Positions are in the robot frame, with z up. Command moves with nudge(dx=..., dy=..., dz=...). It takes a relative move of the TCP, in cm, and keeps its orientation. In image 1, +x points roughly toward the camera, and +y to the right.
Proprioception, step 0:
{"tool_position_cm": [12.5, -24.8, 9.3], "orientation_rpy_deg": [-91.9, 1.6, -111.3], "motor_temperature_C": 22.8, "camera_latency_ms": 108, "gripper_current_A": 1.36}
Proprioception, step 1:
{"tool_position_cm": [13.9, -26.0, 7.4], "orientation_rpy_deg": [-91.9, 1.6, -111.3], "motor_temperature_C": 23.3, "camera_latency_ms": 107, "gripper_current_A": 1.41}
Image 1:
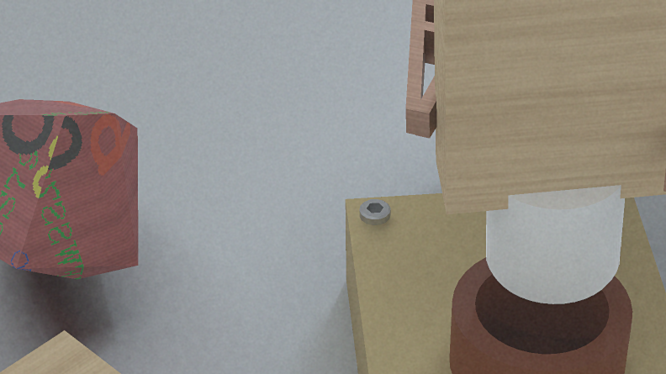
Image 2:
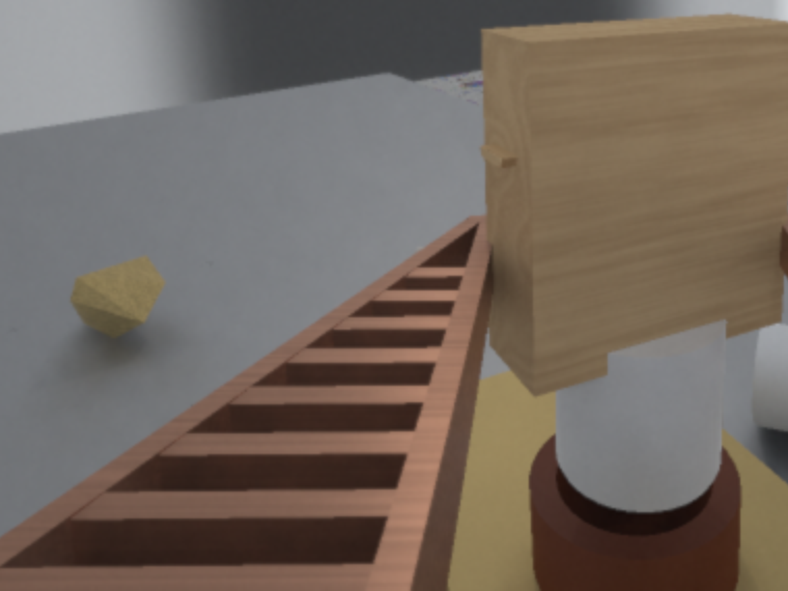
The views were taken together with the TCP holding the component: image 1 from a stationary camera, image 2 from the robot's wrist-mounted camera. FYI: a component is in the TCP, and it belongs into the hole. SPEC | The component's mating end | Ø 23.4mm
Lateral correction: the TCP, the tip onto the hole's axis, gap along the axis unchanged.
nudge(dx=0.5, dy=-0.2, dz=0.0)

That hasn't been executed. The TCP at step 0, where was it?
[12.5, -24.8, 9.3]

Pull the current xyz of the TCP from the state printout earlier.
[13.9, -26.0, 7.4]
